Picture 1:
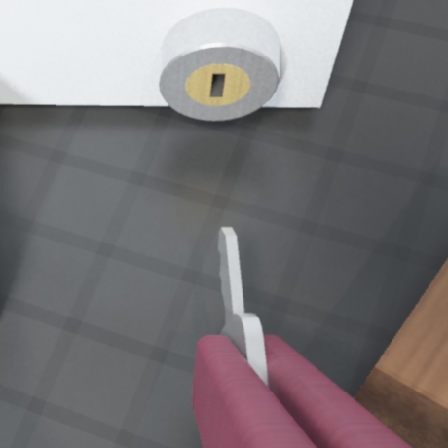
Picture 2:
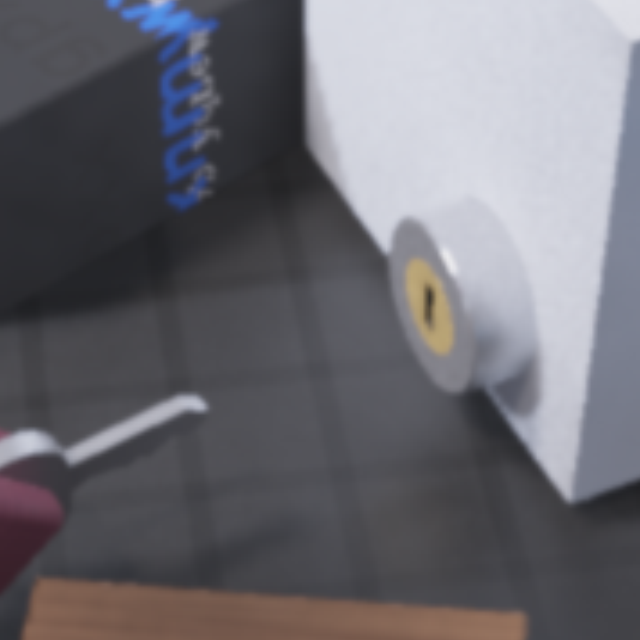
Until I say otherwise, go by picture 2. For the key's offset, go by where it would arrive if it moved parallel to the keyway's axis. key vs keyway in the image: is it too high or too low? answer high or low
low
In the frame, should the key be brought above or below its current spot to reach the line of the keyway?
Above
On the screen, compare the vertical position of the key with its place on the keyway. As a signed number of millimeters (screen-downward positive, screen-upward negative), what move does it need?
-3 mm
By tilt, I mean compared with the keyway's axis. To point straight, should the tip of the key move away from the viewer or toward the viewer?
toward
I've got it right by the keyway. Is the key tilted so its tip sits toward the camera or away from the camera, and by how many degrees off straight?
Tip away from the camera, 3°
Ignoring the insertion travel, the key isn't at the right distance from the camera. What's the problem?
It's too close to the camera.
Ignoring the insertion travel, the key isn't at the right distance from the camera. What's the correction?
Move it farther from the camera.
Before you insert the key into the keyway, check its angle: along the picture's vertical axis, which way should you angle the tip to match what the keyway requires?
Down
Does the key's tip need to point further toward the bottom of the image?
Yes
